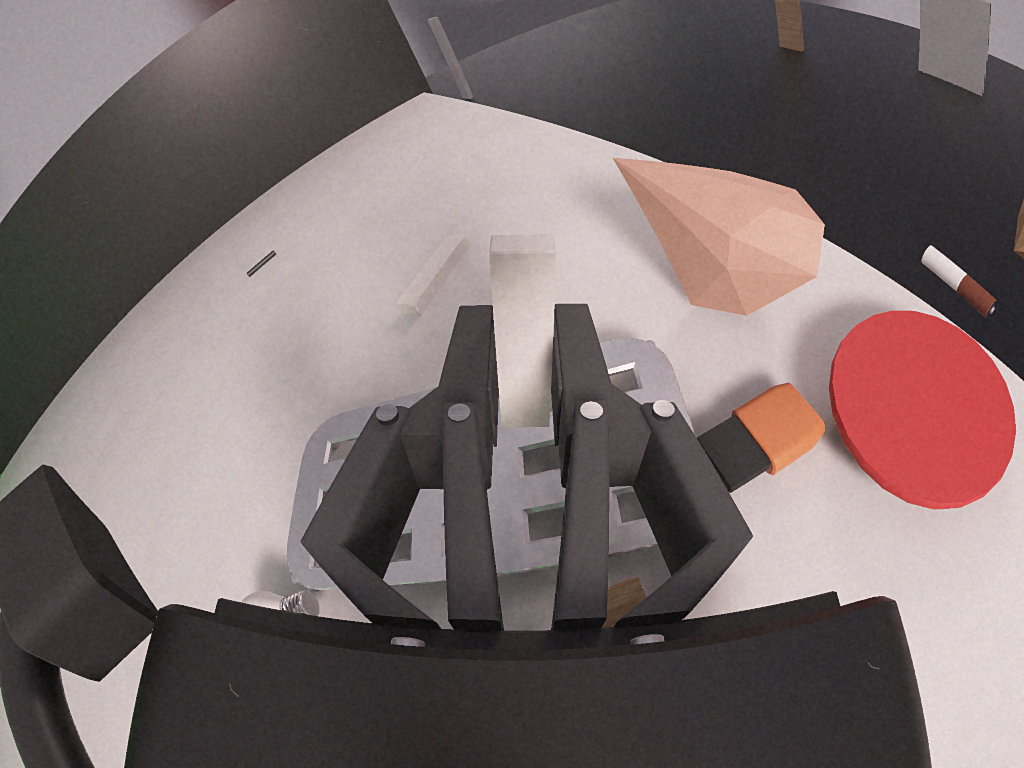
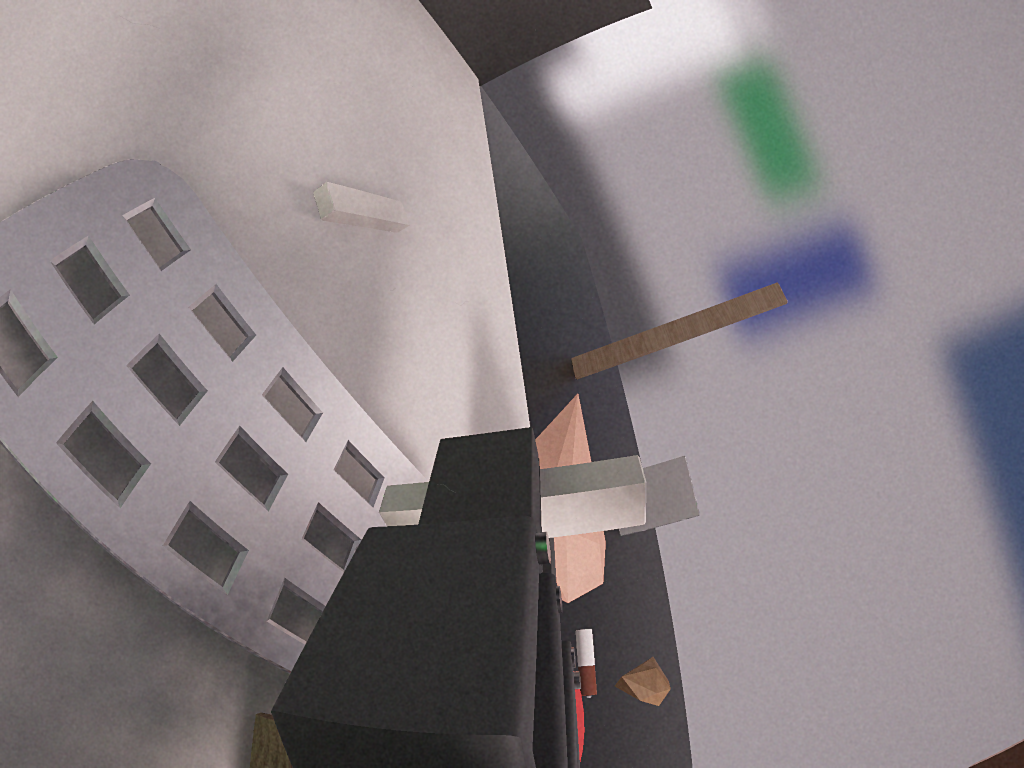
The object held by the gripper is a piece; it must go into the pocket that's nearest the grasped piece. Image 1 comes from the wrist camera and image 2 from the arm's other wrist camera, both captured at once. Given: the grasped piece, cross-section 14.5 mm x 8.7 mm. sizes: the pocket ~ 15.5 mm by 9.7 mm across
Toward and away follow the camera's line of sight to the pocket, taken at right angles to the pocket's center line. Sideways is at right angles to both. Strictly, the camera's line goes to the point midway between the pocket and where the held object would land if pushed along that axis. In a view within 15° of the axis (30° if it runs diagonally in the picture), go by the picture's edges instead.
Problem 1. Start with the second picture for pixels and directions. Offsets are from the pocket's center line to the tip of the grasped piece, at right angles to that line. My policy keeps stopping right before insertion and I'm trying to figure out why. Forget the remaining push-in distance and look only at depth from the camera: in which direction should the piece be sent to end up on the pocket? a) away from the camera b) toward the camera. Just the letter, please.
b
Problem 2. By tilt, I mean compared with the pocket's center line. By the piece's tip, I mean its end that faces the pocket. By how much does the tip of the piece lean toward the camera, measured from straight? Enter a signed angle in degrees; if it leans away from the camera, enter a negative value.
17.1°
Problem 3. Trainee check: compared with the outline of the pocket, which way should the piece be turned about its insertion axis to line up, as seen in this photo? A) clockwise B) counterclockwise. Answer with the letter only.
B
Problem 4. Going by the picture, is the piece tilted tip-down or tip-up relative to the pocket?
tip-up
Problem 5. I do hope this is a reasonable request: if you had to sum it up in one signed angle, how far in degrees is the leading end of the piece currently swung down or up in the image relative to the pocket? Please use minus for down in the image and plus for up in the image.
+7.3°
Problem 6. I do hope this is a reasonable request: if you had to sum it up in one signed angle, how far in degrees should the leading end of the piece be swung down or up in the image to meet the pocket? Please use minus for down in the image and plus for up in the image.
-7.3°
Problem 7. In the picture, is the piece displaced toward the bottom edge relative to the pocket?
No
